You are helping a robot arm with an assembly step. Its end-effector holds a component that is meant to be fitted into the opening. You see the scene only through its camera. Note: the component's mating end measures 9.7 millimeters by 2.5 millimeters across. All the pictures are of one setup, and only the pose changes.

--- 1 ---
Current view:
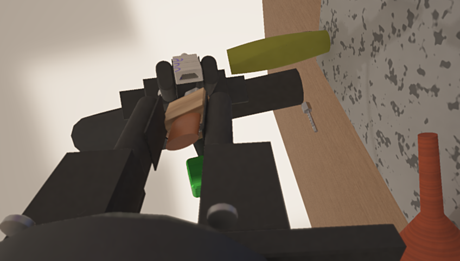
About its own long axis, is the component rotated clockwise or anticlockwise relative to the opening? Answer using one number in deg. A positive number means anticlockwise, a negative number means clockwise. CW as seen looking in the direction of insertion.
23
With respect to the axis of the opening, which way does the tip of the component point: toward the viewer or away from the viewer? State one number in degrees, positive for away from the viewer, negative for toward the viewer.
2
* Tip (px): [192, 91]
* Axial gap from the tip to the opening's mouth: 1.26 cm

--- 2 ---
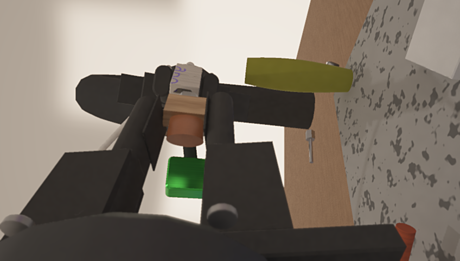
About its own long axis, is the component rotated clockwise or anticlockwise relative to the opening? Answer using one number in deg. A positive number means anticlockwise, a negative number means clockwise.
1
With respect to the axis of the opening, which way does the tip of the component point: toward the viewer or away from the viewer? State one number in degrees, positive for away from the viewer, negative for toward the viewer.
7
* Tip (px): [188, 93]
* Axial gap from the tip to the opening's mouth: 0.11 cm

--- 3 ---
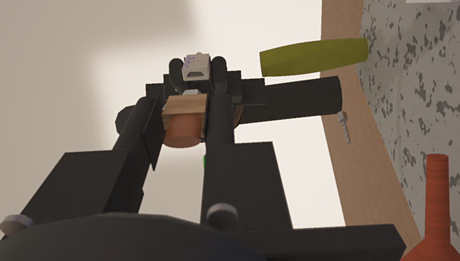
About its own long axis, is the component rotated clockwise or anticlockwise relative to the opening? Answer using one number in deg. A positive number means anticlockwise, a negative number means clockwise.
0
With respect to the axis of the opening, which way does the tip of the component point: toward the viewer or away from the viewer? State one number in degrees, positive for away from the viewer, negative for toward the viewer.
0
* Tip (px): [192, 91]
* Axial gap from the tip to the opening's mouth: 2.17 cm

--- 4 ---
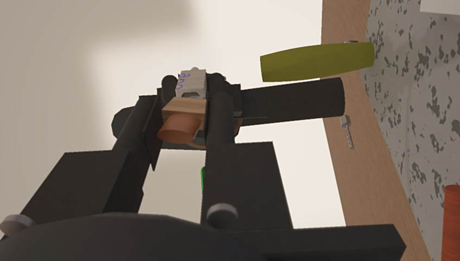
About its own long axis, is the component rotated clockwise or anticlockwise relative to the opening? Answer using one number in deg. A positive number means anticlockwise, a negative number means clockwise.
-6
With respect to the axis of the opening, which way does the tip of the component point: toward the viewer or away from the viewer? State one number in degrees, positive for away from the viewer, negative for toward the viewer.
8
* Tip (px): [198, 98]
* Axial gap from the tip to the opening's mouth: 0.28 cm

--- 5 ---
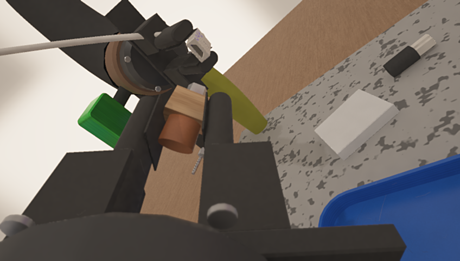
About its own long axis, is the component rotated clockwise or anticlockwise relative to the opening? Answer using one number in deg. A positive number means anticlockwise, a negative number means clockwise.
30
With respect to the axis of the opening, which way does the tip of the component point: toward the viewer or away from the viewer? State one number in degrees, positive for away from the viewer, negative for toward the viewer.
-9
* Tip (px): [198, 86]
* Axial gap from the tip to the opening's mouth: 4.27 cm

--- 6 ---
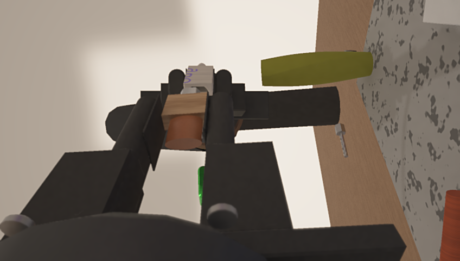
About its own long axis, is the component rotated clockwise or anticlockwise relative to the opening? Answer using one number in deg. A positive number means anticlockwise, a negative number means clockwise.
3
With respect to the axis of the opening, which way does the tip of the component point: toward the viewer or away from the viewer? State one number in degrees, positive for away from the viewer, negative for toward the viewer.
-2
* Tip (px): [190, 89]
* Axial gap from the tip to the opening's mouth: 0.29 cm
